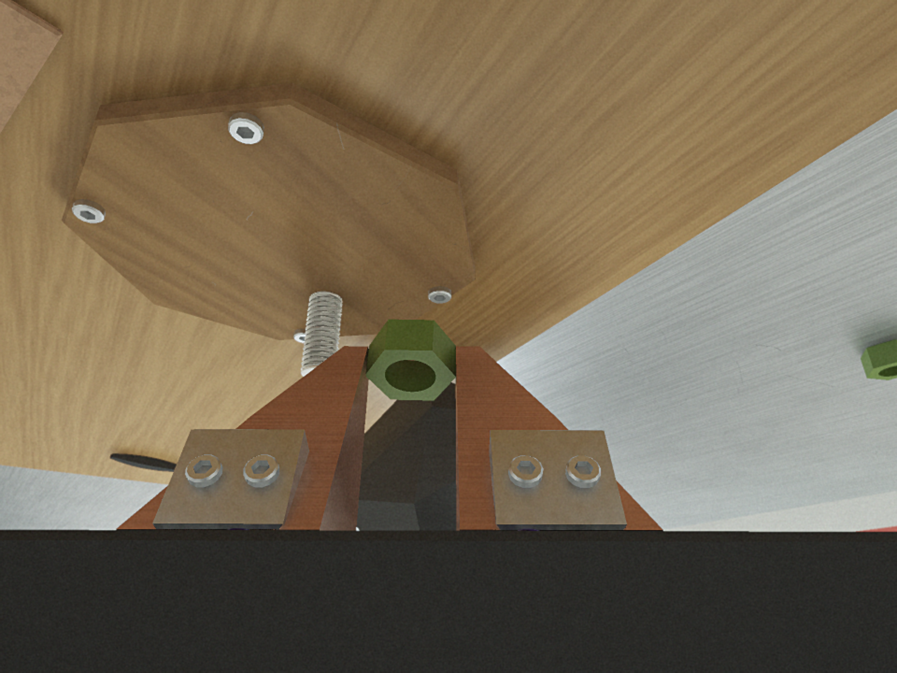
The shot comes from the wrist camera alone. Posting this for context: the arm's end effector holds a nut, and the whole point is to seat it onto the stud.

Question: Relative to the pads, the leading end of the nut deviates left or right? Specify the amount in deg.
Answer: right, 1.4 degrees

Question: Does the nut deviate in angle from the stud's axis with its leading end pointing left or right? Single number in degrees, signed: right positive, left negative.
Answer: +3.8

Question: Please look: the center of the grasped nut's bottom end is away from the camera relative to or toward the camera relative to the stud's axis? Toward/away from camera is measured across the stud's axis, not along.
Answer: toward

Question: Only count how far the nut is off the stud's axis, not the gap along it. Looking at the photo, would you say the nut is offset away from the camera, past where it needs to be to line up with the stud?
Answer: No

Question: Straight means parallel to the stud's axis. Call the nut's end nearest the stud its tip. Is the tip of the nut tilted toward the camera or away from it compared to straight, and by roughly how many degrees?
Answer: Away from the camera, 15.1°

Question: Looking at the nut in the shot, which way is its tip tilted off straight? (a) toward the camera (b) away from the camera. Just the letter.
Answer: b

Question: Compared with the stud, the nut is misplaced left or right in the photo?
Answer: Right

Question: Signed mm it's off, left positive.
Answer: -22.1 mm
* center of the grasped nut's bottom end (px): (413, 344)
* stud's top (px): (318, 374)
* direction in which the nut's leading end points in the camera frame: [0.03, -0.74, 0.67]
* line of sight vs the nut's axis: 48.6 degrees
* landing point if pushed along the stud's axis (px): (414, 297)
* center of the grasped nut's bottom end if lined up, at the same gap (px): (314, 413)
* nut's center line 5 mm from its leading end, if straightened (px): (412, 366)
